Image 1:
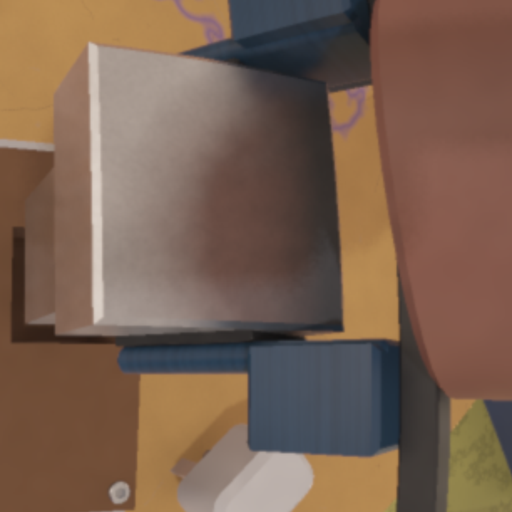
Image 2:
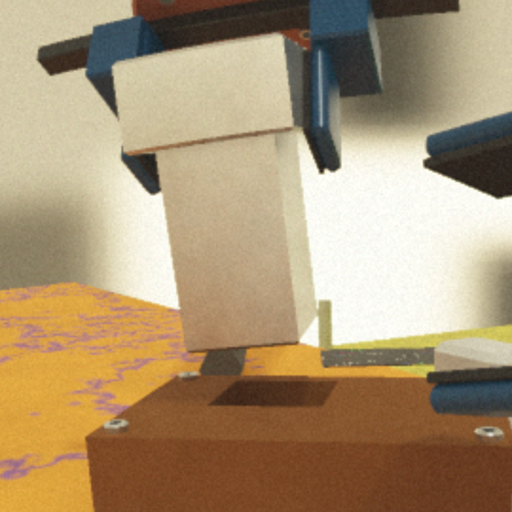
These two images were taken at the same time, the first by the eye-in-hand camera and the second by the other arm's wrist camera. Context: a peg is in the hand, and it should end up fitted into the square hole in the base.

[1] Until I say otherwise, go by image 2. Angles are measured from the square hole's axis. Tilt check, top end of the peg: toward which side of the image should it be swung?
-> Right

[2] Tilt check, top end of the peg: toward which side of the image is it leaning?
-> Left

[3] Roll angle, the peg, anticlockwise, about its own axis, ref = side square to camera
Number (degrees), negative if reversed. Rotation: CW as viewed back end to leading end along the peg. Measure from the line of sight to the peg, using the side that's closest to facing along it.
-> -14.9

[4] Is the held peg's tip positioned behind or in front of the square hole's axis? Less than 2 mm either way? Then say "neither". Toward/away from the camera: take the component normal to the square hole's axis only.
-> neither

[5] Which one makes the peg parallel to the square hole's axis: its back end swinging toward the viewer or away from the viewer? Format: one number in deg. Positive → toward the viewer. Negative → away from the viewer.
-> -3.6

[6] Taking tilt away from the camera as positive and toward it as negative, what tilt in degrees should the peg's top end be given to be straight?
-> +3.6°
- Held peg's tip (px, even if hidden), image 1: (84, 263)
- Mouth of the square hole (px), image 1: (66, 286)
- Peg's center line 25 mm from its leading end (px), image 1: (118, 245)
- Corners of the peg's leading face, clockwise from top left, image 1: (28, 205), (136, 212), (138, 322), (28, 319)
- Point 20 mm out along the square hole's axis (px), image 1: (95, 282)
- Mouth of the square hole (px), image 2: (275, 392)
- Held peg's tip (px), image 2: (255, 335)
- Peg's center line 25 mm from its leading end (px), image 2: (242, 242)
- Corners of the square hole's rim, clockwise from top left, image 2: (207, 405), (236, 380), (338, 381), (322, 407)
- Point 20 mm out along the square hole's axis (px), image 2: (273, 318)
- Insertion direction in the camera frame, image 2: [0.02, 0.95, 0.30]
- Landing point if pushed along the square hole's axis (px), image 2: (257, 393)
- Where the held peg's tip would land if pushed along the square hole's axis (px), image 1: (62, 268)
